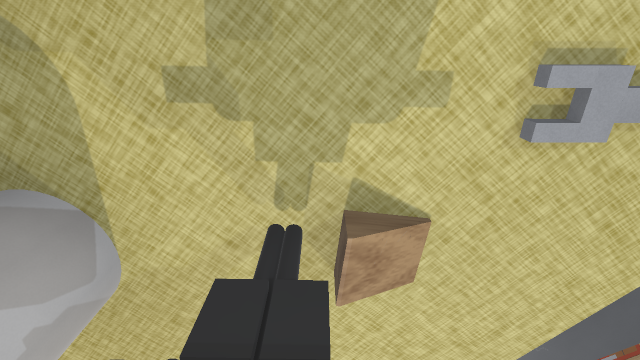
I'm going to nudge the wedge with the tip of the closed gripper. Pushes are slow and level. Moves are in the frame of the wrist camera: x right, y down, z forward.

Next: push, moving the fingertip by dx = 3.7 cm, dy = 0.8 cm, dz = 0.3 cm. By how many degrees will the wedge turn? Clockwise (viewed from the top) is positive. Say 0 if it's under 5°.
18

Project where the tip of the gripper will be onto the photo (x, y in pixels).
(362, 247)

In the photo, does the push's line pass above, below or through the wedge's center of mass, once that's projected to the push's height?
Above it
